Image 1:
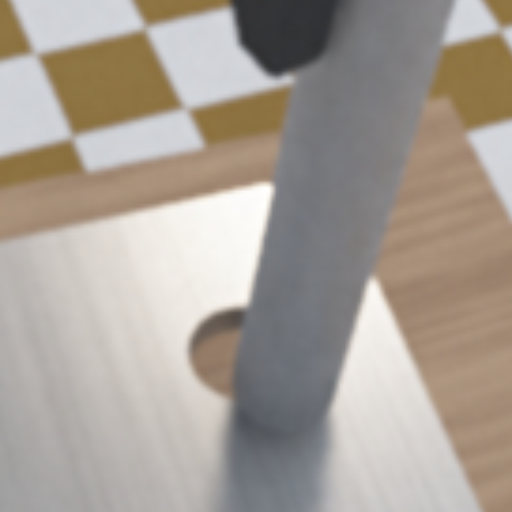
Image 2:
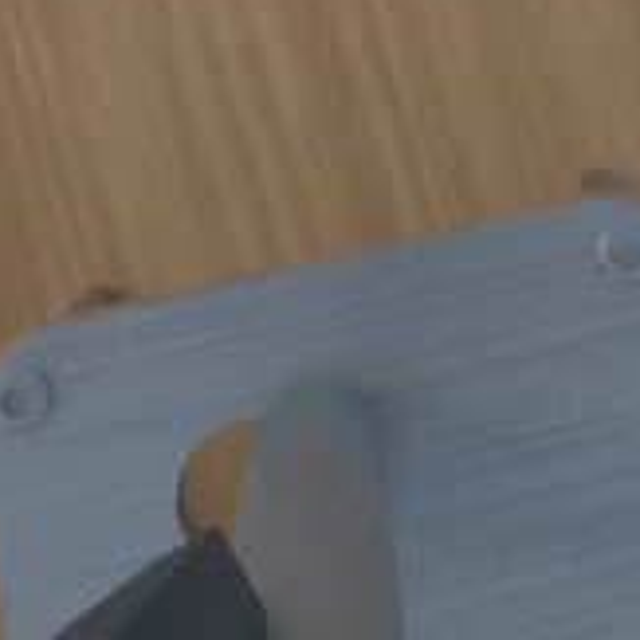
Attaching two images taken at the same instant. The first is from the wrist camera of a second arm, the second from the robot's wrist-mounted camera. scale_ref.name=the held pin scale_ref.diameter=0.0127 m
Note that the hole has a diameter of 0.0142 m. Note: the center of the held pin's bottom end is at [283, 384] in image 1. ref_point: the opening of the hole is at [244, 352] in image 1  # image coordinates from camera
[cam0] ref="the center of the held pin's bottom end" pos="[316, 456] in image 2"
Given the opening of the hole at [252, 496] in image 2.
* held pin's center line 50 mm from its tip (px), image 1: [350, 125]
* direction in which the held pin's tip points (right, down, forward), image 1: [-0.11, 0.59, 0.80]
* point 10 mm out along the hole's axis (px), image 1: [250, 303]

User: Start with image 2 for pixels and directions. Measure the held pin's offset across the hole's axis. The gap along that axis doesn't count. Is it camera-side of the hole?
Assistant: Yes.
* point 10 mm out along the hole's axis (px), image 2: [240, 529]
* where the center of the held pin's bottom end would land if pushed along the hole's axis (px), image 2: [317, 451]

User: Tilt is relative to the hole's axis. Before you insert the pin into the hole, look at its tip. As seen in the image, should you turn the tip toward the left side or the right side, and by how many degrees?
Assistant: The right side, 3 degrees
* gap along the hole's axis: 2 mm

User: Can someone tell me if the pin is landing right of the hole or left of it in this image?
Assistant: It's landing right of it.

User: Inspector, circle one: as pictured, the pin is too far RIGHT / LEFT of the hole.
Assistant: Right
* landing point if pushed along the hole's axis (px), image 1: [282, 392]
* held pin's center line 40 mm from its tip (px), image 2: [313, 584]

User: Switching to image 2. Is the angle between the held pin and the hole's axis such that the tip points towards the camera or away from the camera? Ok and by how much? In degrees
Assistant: away, 3°

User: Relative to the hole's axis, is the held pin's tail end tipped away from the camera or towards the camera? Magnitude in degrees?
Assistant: towards, 3°
